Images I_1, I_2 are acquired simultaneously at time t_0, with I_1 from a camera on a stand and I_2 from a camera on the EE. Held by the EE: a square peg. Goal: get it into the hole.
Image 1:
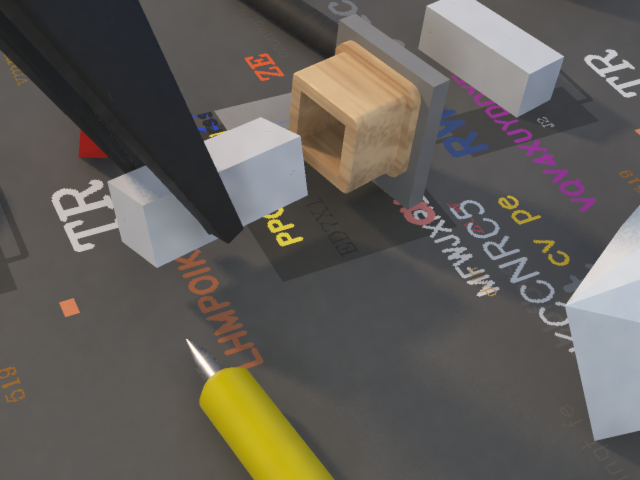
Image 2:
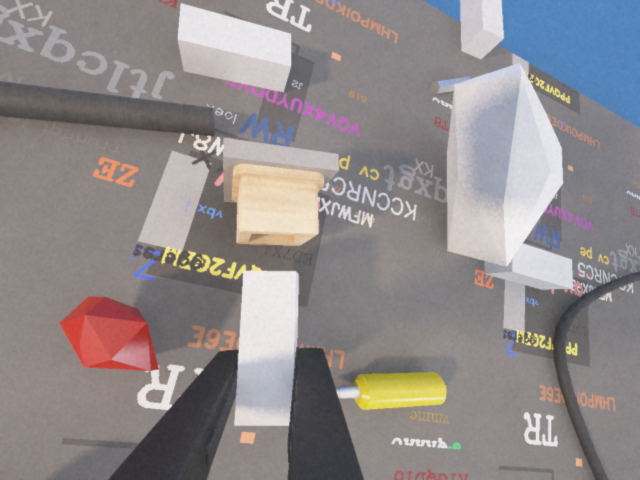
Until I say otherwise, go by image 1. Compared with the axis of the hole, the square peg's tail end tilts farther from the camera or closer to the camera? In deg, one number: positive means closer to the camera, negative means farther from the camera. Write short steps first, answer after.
If it were straight, the square peg would be seen about 59° from end-on
It's seen about 60° from end-on
Its tail end leans 60 - 59 = 1° farther from the camera, so its tip points closer to the camera
Answer: -1

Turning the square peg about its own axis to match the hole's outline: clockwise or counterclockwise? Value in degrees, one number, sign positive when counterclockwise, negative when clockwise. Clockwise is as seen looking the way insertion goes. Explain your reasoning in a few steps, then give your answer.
Across its tip, its midline runs from (280, 126) to (288, 184)
Matched to the hole, that would run from (286, 130) to (282, 180)
So it's rolled about 17° counterclockwise
Answer: -17

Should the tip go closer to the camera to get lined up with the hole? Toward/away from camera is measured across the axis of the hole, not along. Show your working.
Image 1: tip at (284, 155), hole at (319, 134)
Image 2: tip at (273, 273), hole at (274, 239)
Let g be the gap along the axis, d the offset away from image 1's camera, and s the offset downward in image 1
s ≈ 0.9 mm
In image 1 it looks 9.5 mm out along the axis: 0.84 g + 0.55 d = 9.5
In image 2 it looks -0.3 mm across the axis (right is positive): -0.77 d + 0.64 s = -0.3
Solving: g = 10.6 mm, d = 1.1 mm
Answer: Yes

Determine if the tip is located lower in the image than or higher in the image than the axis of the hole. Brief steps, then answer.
Tip at (284, 155), hole at (319, 134)
Gap along the axis ≈ 10.6 mm
Pushed straight in, it lands at (318, 139)
Its miss has a component of 4.0 px down in the image
Scale that way ≈ 4.26 px/mm
Offset = 4.0 / 4.26 = 0.9 mm
Answer: Lower

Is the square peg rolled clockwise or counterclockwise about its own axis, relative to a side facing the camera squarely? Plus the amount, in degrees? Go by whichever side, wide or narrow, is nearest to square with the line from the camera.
Clockwise, 31°

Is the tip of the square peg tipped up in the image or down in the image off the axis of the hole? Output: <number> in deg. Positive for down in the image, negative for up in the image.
1
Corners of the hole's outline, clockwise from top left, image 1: (301, 90), (345, 125), (338, 177), (296, 142)
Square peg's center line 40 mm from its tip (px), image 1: (133, 223)
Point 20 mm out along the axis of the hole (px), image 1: (252, 166)
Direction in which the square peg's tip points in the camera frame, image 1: [0.77, -0.40, 0.49]
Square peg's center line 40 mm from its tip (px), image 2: (268, 411)
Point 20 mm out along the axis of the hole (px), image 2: (274, 303)
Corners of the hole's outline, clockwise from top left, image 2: (251, 233), (305, 235), (293, 244), (247, 242)
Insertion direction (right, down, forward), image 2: [-0.02, -0.98, 0.18]
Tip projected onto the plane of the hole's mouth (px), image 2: (273, 240)

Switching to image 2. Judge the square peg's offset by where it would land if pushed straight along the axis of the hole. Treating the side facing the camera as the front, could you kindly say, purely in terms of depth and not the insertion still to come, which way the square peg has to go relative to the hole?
Toward the front

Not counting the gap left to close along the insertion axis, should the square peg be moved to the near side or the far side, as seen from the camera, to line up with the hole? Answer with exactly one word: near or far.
near
